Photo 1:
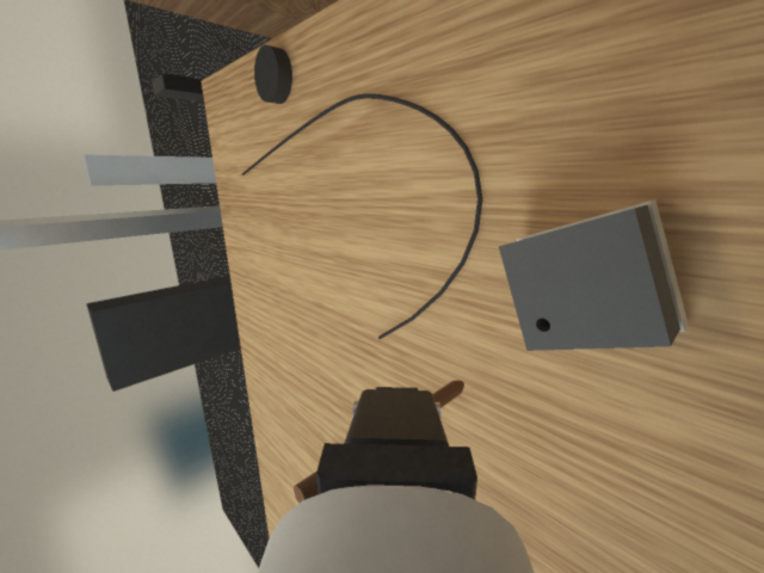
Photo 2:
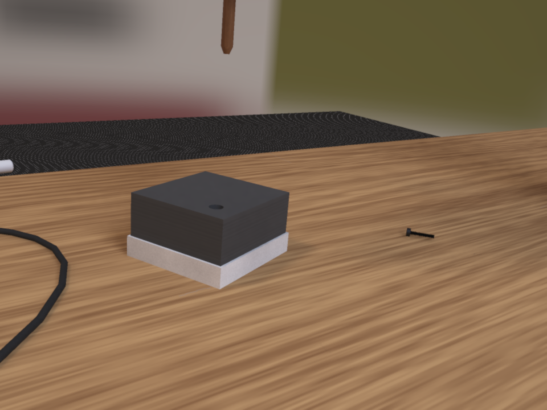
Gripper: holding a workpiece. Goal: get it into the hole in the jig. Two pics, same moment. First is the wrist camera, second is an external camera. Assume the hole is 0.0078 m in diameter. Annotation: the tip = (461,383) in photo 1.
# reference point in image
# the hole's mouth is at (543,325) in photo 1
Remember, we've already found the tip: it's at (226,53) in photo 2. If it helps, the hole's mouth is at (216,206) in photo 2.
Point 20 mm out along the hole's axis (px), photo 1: (526,336)
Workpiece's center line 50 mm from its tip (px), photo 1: (365,450)
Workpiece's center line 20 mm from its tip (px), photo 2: (229,9)
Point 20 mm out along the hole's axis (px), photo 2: (218,169)
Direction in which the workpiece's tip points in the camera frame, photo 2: [-0.08, 0.95, 0.31]
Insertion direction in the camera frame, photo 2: [-0.08, 0.95, 0.31]
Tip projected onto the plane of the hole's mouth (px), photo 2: (217,207)
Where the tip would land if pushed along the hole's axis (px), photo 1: (543,326)
